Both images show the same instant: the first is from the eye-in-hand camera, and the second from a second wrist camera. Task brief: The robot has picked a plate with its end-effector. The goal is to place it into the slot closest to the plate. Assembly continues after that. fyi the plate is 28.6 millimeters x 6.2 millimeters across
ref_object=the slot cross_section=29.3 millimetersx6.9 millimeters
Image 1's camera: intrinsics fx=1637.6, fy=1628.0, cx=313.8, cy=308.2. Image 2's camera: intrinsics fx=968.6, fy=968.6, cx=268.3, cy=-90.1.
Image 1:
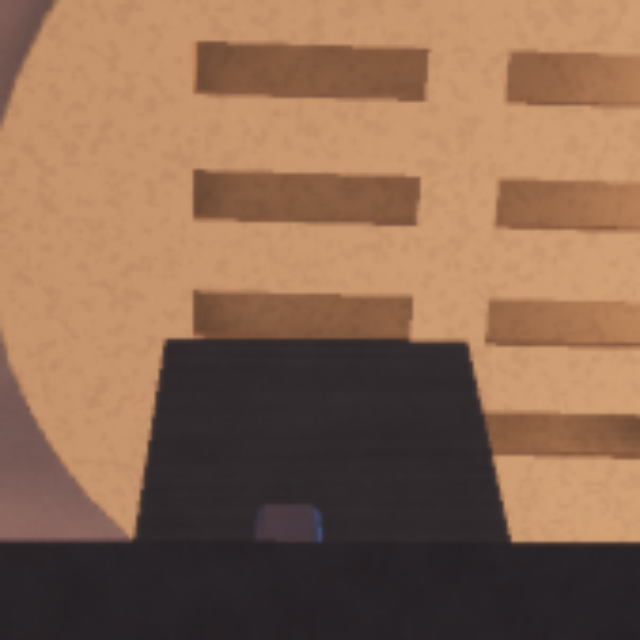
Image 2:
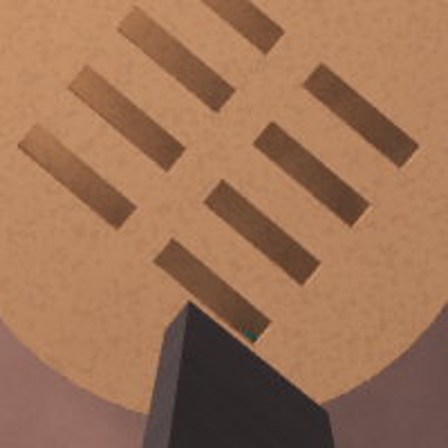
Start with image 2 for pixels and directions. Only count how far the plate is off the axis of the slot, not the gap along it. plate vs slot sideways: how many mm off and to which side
2.8 mm, left
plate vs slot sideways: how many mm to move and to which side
2.8 mm, right
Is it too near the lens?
No
